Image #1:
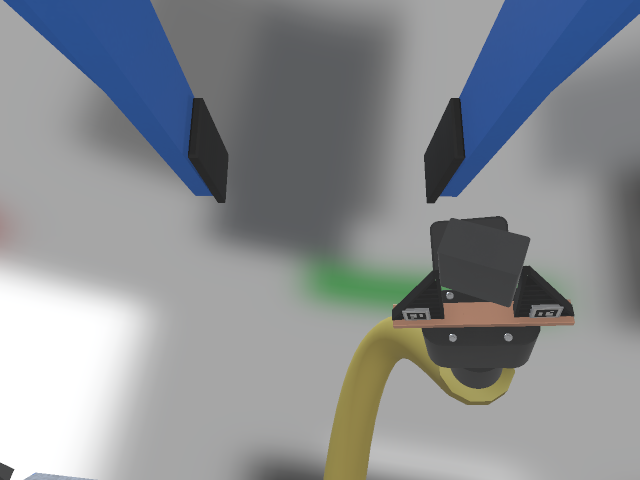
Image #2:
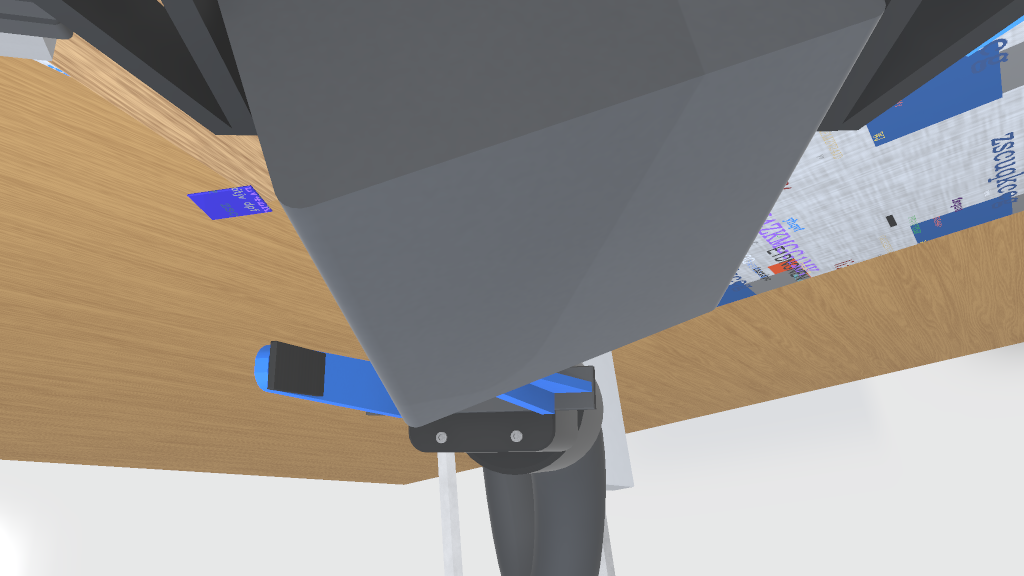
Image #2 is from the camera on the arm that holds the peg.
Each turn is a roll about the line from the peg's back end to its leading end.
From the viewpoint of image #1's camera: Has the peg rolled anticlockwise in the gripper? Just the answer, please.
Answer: no

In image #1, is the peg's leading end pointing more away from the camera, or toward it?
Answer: toward

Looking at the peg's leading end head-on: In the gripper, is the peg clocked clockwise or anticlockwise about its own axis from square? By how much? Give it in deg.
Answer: clockwise, 22°

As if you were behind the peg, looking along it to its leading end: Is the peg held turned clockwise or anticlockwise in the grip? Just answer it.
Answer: anticlockwise
